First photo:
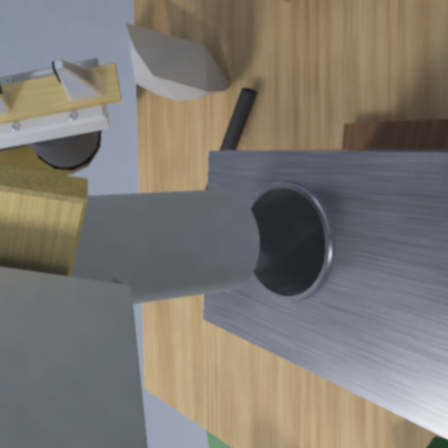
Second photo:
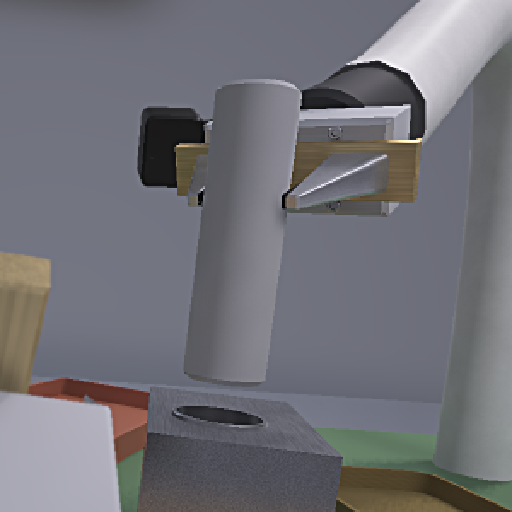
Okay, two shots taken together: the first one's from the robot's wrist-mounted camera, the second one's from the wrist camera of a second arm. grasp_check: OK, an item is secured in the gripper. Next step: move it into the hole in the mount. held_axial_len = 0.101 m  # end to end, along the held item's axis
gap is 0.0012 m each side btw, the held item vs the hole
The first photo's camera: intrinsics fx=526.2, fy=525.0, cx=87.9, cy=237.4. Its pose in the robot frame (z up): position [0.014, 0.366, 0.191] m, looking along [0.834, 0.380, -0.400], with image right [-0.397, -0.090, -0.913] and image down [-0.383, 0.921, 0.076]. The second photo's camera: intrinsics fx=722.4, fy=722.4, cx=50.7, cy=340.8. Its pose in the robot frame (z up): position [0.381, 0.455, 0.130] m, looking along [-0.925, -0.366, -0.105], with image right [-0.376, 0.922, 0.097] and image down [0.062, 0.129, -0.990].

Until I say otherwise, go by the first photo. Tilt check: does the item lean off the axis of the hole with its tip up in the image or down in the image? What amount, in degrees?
0°
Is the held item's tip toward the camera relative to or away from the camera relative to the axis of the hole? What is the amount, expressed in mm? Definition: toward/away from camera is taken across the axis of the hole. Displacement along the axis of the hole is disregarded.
away, 5 mm
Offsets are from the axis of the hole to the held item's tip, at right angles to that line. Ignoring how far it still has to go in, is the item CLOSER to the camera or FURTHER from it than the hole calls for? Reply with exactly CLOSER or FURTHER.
FURTHER
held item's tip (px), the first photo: (229, 239)
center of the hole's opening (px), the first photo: (281, 242)
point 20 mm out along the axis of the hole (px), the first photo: (223, 247)
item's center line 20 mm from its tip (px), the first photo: (169, 245)
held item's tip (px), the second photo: (222, 380)
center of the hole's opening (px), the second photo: (219, 414)
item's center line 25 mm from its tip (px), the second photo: (231, 310)
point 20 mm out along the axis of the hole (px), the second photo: (226, 360)
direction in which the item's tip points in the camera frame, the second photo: [-0.10, 0.99, 0.11]
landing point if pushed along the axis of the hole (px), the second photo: (218, 417)
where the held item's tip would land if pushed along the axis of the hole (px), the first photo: (266, 235)
